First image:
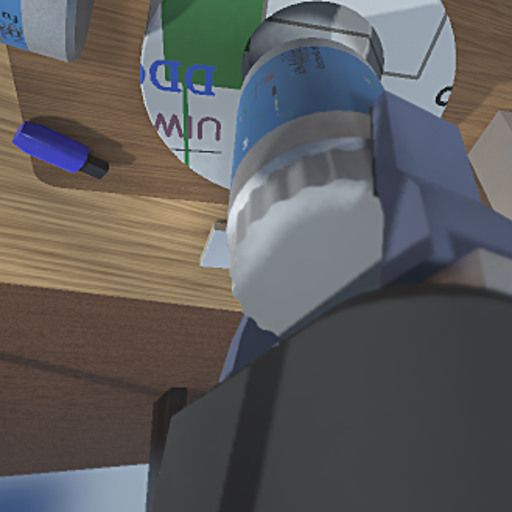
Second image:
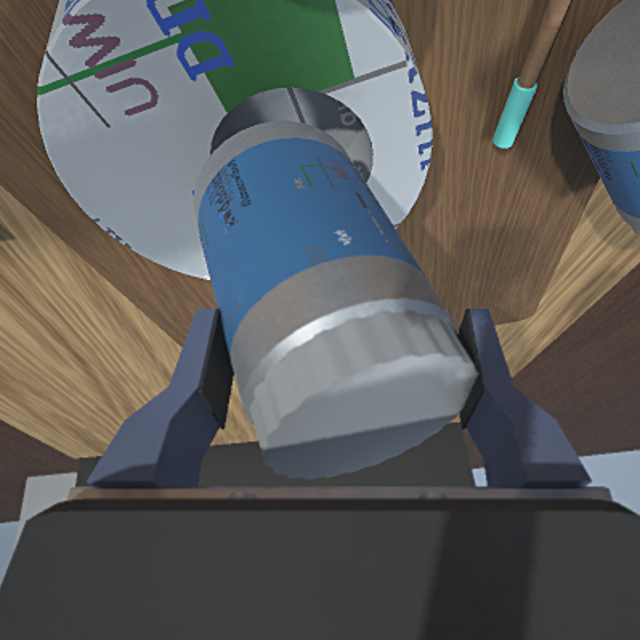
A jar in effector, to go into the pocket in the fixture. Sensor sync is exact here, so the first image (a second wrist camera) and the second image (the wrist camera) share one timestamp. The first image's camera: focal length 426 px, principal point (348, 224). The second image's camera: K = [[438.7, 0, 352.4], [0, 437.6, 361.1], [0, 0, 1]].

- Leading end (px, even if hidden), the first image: (312, 111)
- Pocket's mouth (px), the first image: (314, 72)
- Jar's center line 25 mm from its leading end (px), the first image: (319, 141)
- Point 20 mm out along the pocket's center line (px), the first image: (321, 103)
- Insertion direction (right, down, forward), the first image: [-0.18, -0.80, 0.57]
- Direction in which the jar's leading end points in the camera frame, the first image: [-0.16, -0.62, 0.76]
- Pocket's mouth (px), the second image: (294, 166)
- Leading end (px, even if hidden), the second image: (278, 202)
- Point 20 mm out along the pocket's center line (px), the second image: (298, 207)
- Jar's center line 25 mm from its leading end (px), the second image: (298, 247)
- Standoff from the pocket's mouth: 17.0 mm
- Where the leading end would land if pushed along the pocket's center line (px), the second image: (275, 167)
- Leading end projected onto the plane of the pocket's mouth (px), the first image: (307, 85)
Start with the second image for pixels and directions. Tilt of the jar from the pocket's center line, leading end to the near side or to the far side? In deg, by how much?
9° to the far side
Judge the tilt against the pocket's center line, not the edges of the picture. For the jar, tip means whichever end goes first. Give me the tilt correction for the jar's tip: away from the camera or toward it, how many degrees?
Toward the camera, 9°
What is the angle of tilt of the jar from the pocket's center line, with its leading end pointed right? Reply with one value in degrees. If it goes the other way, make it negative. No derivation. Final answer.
-12
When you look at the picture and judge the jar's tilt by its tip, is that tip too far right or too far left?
The tip is too far left.
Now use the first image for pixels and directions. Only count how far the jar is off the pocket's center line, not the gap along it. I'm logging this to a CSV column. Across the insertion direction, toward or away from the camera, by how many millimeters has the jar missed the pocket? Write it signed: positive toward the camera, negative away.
-5.2
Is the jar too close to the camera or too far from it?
Too far
